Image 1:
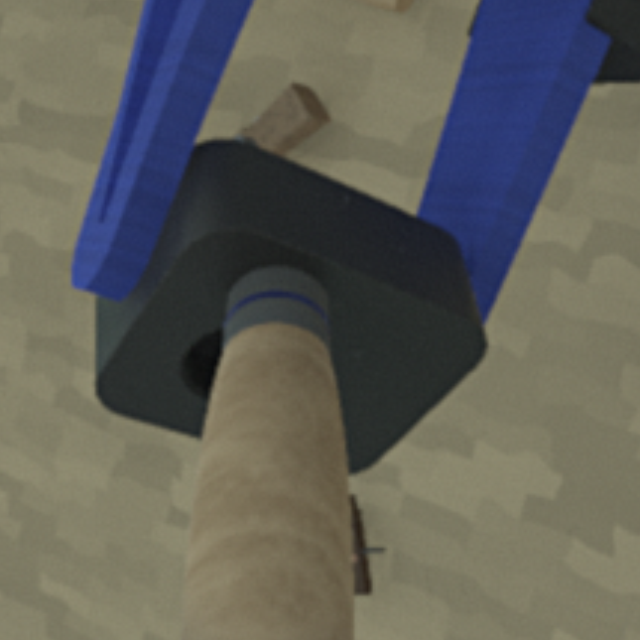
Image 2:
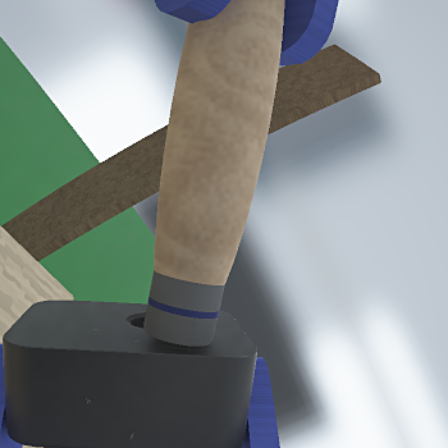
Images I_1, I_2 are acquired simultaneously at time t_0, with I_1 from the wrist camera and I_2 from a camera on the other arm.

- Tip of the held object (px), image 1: (278, 303)
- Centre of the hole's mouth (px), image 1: (237, 366)
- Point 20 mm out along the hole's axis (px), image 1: (251, 508)
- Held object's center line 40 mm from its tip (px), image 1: (268, 619)
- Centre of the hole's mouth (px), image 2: (163, 321)
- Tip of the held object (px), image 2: (177, 335)
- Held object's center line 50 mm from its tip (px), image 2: (237, 17)
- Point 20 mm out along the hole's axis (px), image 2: (171, 206)
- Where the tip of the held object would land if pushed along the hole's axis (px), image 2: (177, 340)
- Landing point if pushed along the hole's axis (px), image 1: (277, 298)
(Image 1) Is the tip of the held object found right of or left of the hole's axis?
Right
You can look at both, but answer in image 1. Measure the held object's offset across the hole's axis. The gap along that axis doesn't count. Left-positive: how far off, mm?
-5.1 mm
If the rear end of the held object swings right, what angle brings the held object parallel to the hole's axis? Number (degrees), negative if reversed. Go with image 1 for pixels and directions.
6
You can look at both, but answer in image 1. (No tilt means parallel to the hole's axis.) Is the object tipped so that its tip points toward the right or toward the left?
Its tip points toward the right.
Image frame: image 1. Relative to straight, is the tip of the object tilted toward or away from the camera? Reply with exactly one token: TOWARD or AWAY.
AWAY
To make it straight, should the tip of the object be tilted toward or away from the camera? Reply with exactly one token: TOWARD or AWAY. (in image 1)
TOWARD
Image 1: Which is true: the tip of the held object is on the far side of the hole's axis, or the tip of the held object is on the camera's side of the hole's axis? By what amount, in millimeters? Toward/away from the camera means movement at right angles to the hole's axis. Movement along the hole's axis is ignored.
Camera's side, 10.1 mm
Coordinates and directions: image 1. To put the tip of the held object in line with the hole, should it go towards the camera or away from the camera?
Away
